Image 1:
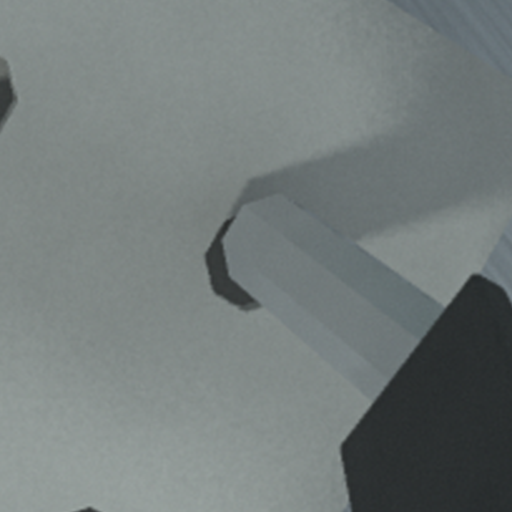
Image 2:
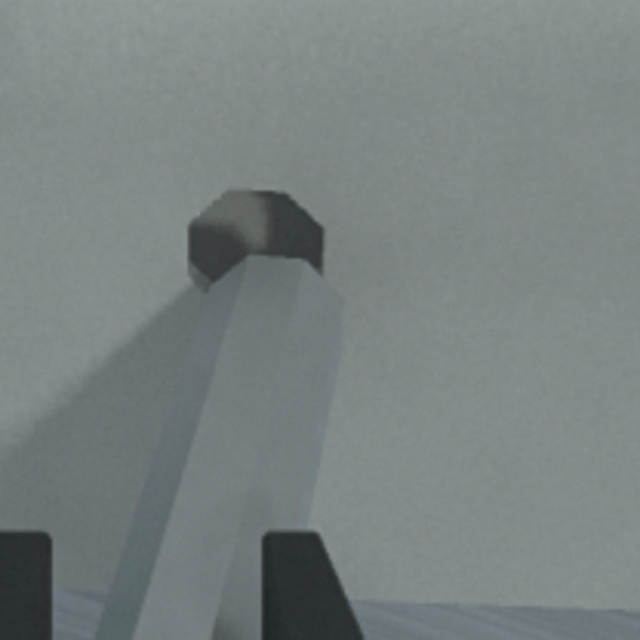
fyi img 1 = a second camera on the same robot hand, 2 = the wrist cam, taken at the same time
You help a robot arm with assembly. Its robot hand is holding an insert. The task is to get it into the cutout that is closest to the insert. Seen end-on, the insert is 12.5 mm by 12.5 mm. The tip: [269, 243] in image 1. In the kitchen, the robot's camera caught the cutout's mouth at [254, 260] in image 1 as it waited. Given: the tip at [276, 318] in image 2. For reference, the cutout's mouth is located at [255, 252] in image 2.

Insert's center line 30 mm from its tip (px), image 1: [377, 328]
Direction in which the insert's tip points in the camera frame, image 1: [-0.32, -0.20, 0.93]
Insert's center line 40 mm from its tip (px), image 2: [206, 581]
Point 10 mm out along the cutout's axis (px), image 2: [254, 308]
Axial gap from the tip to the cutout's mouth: 6 mm
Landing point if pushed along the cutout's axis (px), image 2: [276, 283]
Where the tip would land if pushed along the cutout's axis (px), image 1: [254, 232]

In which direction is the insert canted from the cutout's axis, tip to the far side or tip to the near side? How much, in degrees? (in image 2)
Far side, 2.1°

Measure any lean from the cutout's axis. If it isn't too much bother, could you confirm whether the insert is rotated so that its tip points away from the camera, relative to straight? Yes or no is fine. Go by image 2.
Yes

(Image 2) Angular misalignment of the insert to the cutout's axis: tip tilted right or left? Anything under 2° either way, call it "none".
Right

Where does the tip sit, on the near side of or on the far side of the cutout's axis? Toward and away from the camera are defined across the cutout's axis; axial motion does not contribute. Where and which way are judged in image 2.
Far side

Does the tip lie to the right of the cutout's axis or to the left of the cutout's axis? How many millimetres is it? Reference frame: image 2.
Right, 2 mm

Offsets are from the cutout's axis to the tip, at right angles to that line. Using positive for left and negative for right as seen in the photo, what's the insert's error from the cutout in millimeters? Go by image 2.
-2 mm

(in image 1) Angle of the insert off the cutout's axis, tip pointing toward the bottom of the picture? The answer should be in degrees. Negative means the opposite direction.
-5.6

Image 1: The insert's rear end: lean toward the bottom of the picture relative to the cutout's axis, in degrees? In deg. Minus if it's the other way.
5.6
